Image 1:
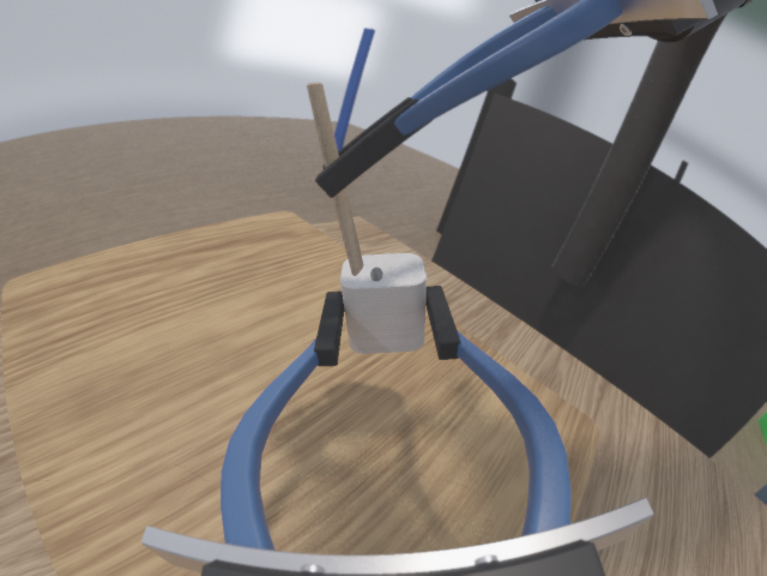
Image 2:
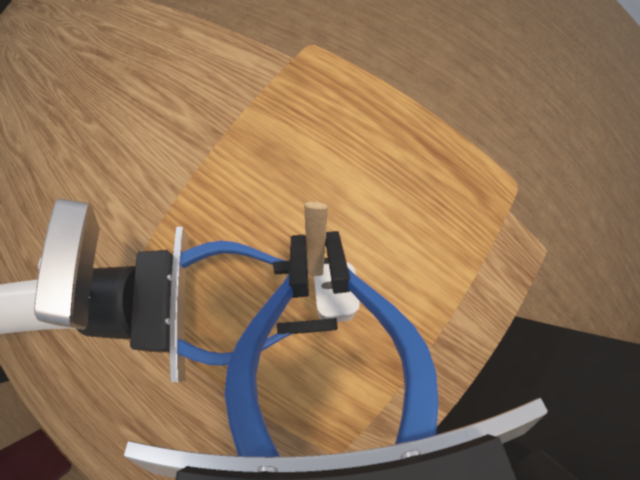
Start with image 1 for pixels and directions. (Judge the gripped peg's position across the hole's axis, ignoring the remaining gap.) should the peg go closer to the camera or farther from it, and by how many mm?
farther from the camera, 8.9 mm
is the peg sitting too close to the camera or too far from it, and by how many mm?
too close to the camera, 8.9 mm
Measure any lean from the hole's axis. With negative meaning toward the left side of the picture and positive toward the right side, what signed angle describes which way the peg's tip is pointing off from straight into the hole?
+7°
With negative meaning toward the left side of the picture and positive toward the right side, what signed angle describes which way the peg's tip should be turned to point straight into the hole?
-7°
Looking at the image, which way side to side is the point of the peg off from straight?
Right
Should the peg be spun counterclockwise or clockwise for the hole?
Counterclockwise
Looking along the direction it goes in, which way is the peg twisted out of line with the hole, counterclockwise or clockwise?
It's twisted 14° clockwise out of line.
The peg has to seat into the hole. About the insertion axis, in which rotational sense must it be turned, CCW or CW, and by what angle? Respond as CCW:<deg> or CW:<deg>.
CCW:14
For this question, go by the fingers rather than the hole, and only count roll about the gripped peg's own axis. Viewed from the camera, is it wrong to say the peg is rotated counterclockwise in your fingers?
Yes
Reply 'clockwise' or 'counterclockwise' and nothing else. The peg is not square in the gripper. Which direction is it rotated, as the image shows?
clockwise
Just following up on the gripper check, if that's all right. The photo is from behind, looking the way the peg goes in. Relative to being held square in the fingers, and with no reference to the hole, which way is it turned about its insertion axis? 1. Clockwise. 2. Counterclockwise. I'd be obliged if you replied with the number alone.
1
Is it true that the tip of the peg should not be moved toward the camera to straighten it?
Yes
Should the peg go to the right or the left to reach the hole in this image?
The right
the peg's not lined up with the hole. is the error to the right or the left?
to the left
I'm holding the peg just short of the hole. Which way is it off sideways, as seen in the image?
Left.
